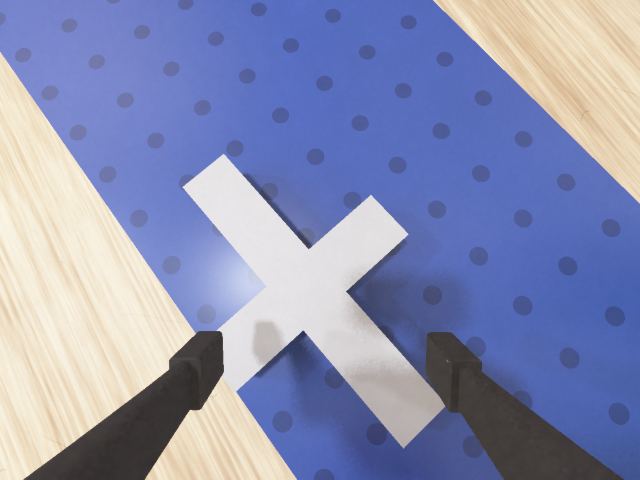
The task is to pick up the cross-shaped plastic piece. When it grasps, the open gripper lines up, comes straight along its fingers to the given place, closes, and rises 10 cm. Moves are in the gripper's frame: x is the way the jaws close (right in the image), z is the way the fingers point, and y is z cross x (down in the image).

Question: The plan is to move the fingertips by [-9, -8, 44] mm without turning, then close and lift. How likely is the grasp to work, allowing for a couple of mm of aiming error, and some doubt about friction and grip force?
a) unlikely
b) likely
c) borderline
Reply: c

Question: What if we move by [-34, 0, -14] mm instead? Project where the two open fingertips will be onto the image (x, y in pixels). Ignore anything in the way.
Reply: [87, 375] and [319, 377]

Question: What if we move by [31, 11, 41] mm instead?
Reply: [320, 333] and [461, 334]
